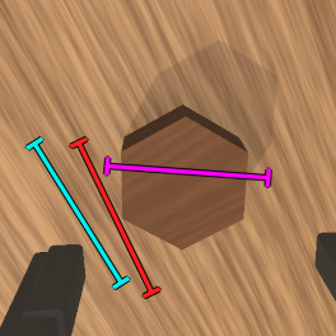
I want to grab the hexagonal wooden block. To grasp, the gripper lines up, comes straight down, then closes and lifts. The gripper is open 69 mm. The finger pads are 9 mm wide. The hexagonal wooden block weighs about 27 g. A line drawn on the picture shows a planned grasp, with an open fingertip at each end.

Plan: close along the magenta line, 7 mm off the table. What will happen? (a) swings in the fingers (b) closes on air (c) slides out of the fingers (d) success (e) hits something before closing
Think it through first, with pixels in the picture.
Open fingertips: (107, 165) and (268, 177)
Way in: clear.
The fingers overlap it by 14 mm from their tips.
Width at the pads: 49 mm
Once gripped, the pads press on it head-on.
Weight: about 27 g
Center of mass: (182, 176), 1 mm horizontally from the middle of where it's gripped
The pads can hold that.
Answer: d
